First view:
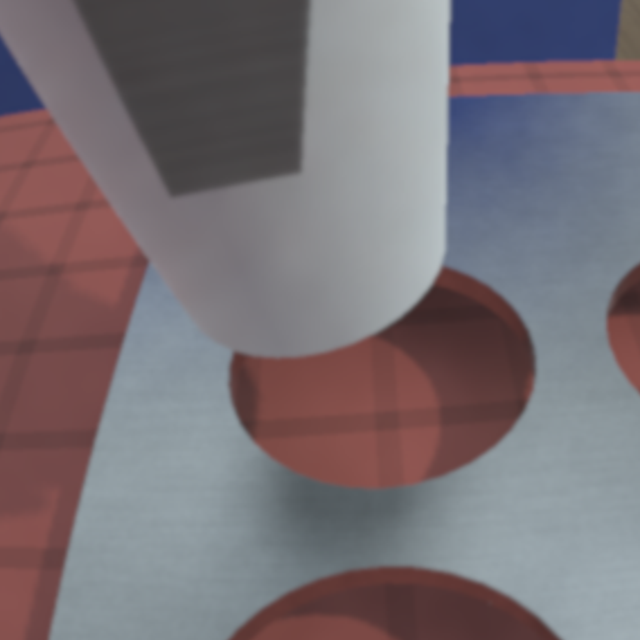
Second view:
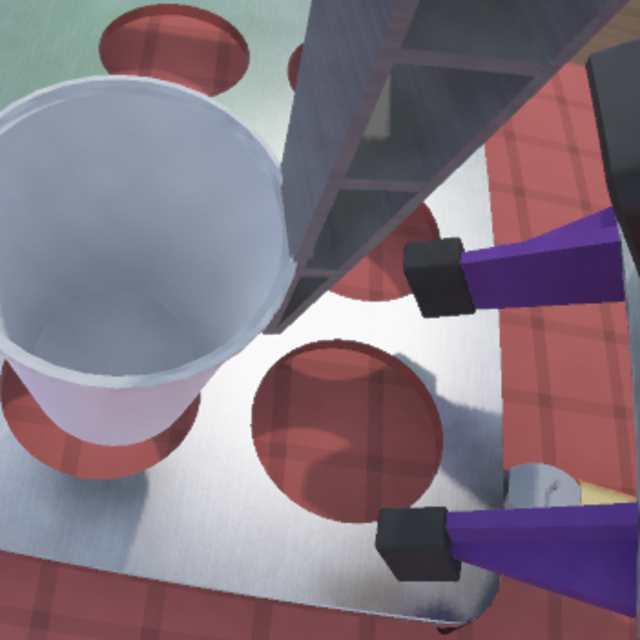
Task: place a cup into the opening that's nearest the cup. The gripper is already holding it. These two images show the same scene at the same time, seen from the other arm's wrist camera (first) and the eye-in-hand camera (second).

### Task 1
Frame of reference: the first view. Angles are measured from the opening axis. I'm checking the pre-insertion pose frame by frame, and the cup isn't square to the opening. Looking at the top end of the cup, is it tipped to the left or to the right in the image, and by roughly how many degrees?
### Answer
To the left, about 6.4°

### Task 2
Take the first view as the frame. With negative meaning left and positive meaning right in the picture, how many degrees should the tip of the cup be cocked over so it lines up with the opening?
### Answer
-6.4°

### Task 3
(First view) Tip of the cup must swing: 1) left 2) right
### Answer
1

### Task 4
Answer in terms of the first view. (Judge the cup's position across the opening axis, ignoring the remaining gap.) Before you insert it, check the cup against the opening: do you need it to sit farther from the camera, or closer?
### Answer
Farther

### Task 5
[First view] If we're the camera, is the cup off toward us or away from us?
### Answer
toward us

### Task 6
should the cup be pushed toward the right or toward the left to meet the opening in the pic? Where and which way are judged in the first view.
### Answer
toward the right

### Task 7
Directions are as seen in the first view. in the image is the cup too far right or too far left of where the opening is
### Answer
too far left

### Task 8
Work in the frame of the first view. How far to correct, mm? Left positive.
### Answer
-8.4 mm
